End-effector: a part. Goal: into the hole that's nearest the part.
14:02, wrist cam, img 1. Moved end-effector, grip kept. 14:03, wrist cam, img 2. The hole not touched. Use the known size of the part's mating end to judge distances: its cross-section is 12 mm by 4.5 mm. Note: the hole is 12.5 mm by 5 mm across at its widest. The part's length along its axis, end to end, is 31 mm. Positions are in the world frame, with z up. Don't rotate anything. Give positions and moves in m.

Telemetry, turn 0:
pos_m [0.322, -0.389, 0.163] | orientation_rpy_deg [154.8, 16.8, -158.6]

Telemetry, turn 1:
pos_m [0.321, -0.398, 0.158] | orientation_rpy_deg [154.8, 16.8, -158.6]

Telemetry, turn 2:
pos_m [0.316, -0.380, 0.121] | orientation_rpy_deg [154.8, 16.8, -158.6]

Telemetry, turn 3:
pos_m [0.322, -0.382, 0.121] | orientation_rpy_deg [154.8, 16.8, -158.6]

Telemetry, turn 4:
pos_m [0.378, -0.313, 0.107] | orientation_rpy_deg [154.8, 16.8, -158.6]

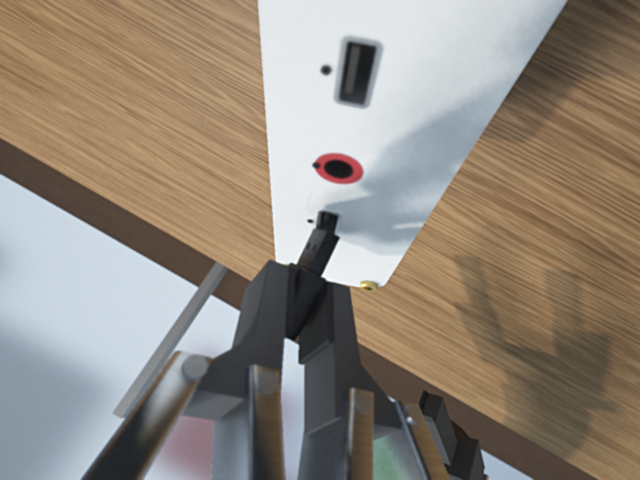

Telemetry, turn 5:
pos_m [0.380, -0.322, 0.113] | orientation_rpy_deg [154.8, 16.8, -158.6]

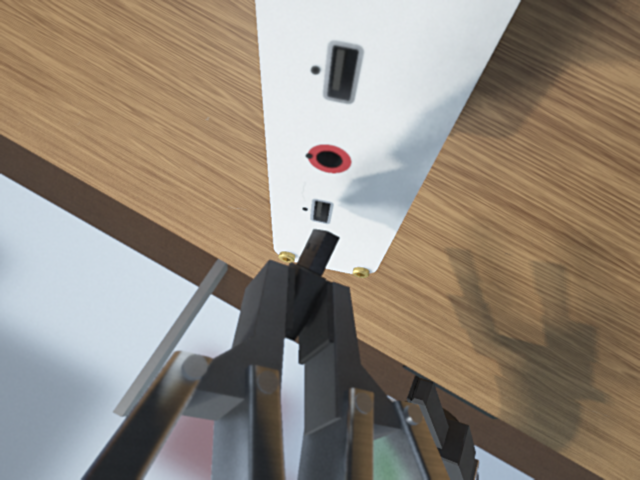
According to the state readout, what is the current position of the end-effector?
[0.380, -0.322, 0.113]

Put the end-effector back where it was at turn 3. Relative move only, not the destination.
[-0.058, -0.060, 0.008]
